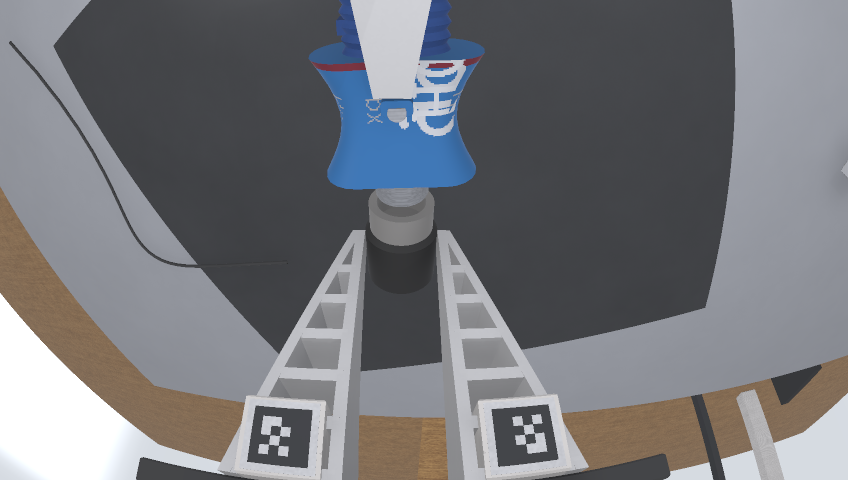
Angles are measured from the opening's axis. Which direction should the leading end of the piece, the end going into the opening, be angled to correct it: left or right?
left

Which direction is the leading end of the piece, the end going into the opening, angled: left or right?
right

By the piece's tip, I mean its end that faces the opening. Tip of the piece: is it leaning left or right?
Right.

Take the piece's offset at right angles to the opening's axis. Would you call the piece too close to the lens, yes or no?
Yes

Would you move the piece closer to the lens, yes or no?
No

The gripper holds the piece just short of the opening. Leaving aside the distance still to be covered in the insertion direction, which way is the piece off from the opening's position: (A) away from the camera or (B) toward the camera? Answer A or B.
B
